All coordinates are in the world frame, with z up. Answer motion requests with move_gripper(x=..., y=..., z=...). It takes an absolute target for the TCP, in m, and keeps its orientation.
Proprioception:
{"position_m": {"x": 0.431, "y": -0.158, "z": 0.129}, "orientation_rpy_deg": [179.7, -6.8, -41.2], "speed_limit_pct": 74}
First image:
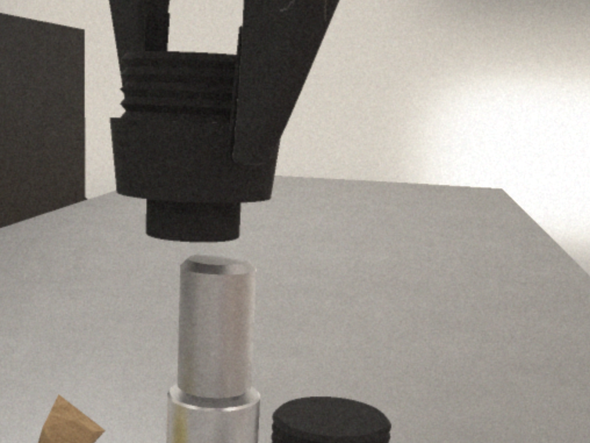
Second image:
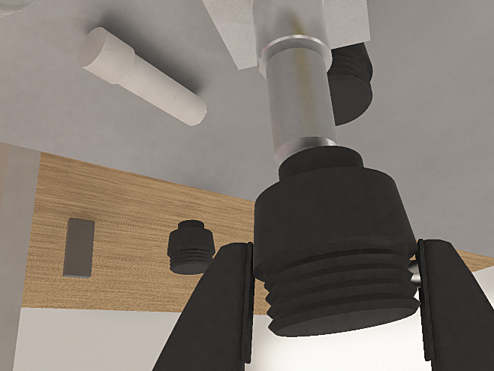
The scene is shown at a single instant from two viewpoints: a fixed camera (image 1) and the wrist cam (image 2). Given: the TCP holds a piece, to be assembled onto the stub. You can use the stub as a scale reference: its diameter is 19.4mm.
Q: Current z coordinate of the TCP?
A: 0.129 m
